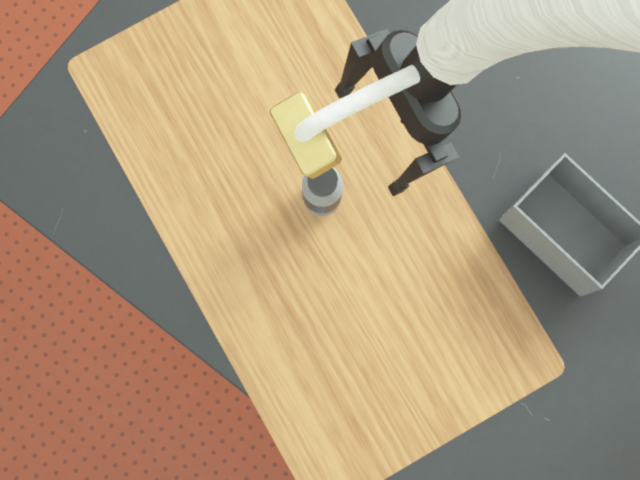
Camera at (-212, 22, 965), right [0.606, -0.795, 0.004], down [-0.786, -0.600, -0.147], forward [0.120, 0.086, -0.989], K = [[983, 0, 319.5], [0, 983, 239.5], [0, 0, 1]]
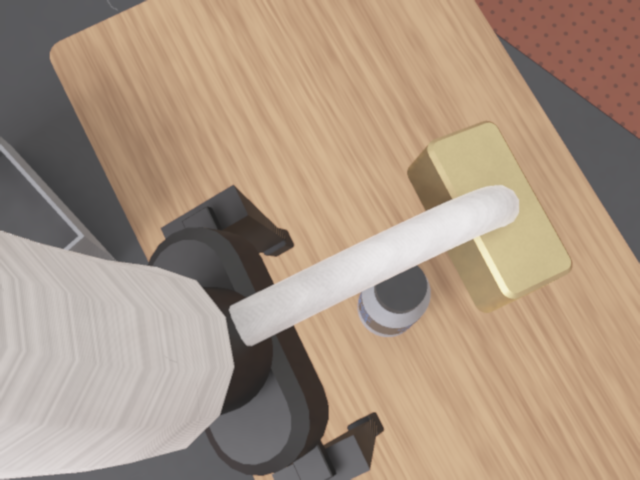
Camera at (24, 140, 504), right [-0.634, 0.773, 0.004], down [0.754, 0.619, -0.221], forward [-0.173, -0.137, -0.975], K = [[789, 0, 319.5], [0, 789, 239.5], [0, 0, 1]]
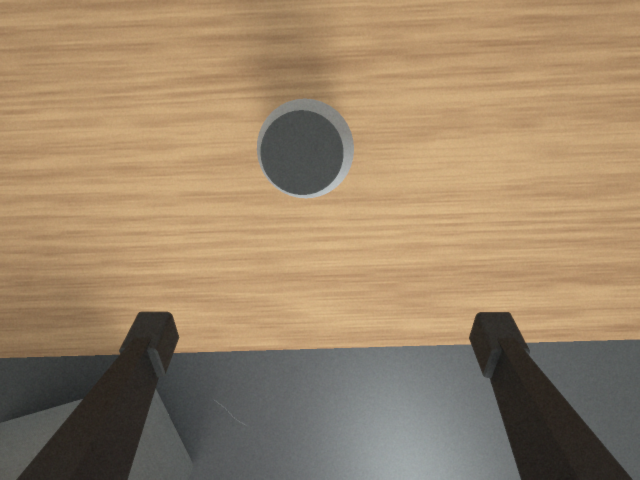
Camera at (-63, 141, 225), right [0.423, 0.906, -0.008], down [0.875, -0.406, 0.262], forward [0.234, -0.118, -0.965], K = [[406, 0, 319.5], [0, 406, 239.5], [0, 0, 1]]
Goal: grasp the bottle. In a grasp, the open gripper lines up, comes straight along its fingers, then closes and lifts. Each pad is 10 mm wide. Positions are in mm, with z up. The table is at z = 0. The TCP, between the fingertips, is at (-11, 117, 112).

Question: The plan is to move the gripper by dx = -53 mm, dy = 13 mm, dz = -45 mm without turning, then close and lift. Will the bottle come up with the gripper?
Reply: Yes
